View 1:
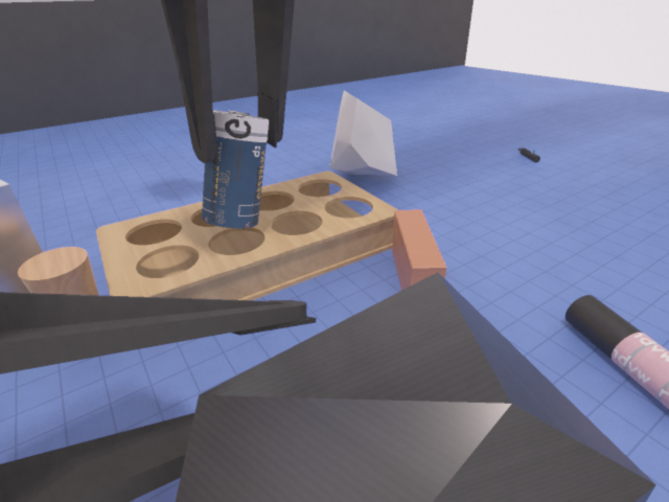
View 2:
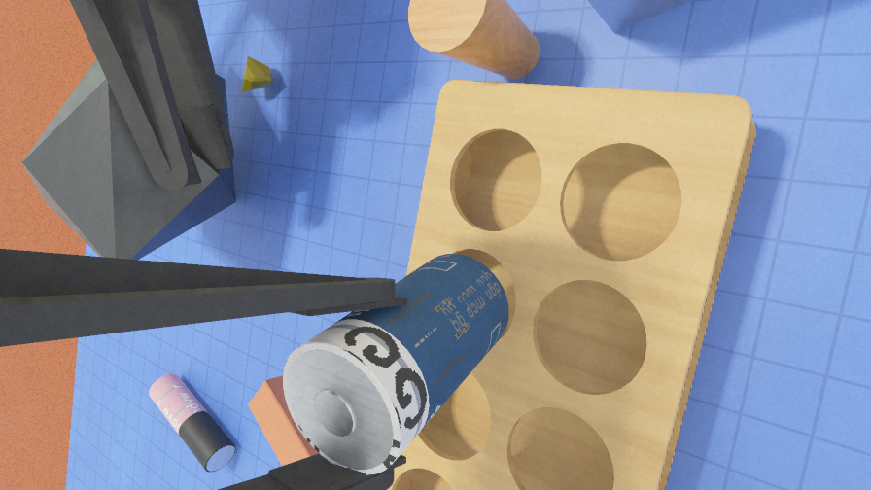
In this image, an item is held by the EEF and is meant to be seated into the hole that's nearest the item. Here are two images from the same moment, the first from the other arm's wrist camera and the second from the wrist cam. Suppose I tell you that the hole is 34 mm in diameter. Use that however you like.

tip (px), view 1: [230, 220]
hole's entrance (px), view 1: [236, 240]
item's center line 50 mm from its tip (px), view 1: [237, 134]
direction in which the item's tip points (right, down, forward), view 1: [-0.16, 0.94, 0.31]
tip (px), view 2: [460, 302]
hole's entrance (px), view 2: [470, 298]
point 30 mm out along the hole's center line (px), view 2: [418, 308]
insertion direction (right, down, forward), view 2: [0.56, 0.00, 0.83]
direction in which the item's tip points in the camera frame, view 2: [0.50, -0.30, 0.82]
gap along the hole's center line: 12 mm
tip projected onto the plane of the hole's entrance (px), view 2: [479, 298]
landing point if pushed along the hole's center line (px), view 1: [233, 238]
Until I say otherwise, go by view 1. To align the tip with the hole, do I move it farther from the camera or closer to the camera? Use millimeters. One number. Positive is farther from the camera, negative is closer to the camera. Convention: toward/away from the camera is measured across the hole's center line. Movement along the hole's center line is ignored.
-3
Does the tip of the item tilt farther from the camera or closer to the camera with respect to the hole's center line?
closer
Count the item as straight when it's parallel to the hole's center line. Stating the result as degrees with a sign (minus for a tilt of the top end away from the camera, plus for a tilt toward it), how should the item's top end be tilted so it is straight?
+11°
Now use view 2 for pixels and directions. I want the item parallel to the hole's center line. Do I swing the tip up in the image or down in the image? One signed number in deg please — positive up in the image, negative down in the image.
-17
